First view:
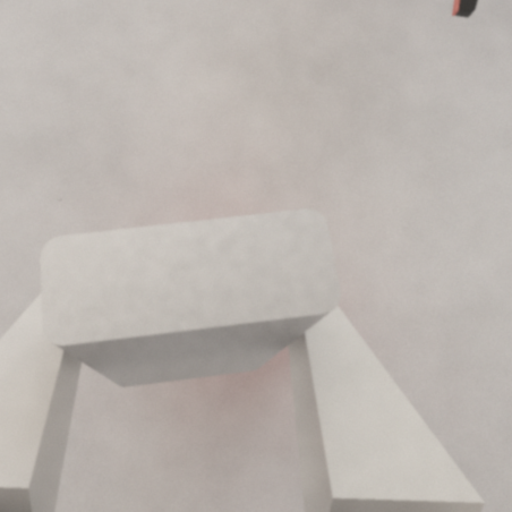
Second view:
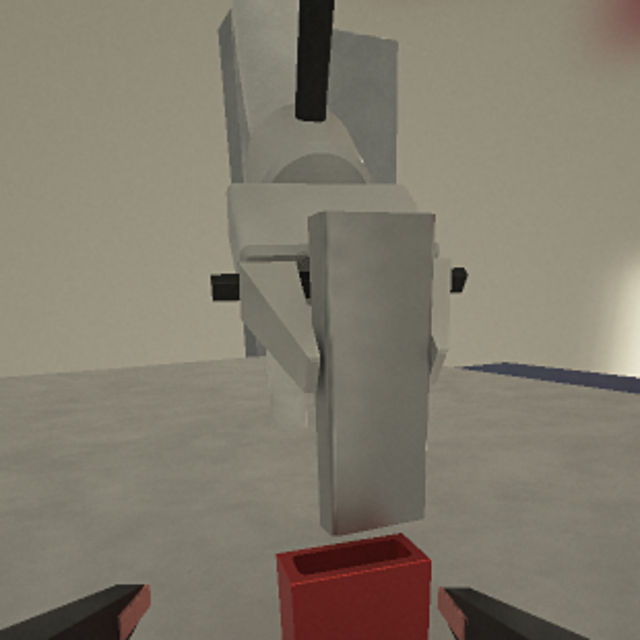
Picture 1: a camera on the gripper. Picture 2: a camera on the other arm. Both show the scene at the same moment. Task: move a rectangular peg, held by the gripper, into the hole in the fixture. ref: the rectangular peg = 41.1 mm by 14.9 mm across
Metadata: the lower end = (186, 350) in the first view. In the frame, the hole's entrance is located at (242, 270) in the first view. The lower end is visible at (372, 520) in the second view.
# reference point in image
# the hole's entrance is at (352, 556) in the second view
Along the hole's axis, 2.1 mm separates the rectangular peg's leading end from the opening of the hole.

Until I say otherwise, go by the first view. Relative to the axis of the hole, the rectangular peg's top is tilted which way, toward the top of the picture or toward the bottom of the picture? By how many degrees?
0°
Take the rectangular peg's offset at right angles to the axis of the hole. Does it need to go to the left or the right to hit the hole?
right
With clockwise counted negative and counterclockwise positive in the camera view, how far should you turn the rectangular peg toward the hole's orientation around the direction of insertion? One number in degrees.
-5°
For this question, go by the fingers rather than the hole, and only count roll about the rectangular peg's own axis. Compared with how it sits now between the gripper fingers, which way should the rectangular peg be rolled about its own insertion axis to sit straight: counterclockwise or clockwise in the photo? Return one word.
clockwise
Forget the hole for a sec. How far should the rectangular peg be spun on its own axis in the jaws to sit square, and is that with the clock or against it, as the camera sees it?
9 degrees with the clock
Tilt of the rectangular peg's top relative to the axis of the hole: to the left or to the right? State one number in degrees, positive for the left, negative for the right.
0
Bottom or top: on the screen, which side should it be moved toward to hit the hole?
top
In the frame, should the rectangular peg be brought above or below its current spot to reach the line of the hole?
Above
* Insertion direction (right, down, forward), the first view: [-0.03, 0.41, 0.91]
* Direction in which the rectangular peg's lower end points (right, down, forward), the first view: [-0.03, 0.41, 0.91]
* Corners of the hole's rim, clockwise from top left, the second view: (289, 556), (396, 538), (415, 555), (300, 576)
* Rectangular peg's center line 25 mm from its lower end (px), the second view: (372, 461)
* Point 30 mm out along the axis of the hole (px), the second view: (350, 476)
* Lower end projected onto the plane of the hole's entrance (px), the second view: (372, 525)
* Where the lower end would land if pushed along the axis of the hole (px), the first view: (186, 351)
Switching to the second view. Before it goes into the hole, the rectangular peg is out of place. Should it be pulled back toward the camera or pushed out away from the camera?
Pulled back
